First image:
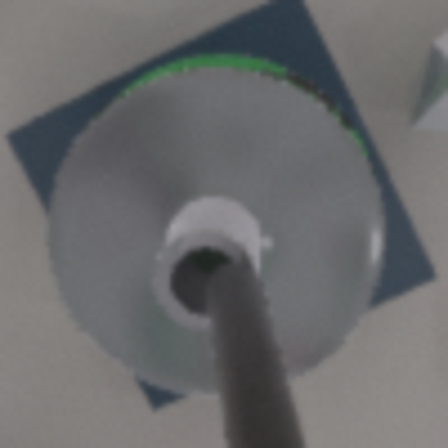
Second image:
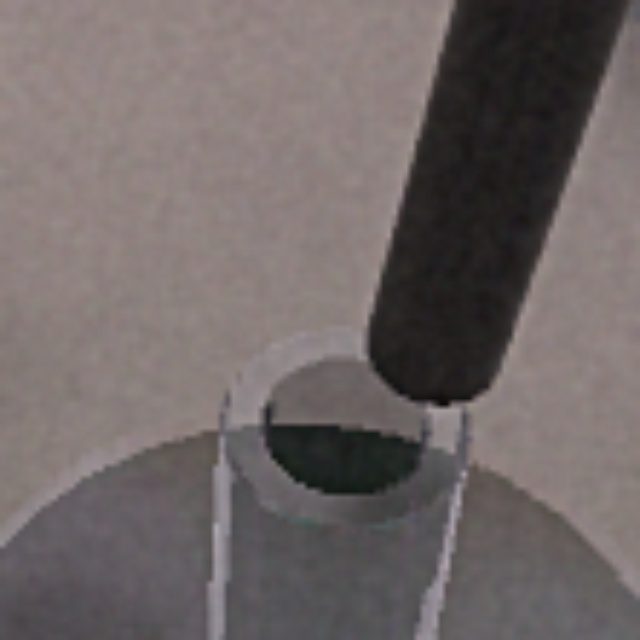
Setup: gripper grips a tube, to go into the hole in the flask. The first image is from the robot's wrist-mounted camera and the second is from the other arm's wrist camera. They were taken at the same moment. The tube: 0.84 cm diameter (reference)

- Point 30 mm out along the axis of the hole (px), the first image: (194, 330)
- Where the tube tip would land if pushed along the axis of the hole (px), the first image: (236, 277)
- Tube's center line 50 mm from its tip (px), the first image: (257, 404)
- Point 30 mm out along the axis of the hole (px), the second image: (388, 79)
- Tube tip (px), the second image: (434, 347)
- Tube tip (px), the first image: (234, 289)
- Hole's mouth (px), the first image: (205, 281)
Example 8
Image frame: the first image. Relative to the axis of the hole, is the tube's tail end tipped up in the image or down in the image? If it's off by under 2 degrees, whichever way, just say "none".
Down
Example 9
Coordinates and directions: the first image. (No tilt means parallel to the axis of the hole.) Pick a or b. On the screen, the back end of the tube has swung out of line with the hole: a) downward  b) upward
a
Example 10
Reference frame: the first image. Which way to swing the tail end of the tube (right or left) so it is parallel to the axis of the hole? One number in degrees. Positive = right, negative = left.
-5
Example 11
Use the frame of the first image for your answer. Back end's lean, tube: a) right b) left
a
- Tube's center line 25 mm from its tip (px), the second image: (522, 62)
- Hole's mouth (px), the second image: (346, 425)
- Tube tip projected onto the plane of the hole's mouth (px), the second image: (420, 430)
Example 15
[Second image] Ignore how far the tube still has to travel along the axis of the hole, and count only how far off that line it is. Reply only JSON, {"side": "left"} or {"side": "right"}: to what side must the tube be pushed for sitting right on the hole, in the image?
{"side": "left"}
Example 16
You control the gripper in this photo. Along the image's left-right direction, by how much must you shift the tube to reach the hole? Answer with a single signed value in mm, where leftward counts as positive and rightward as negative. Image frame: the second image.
+5 mm
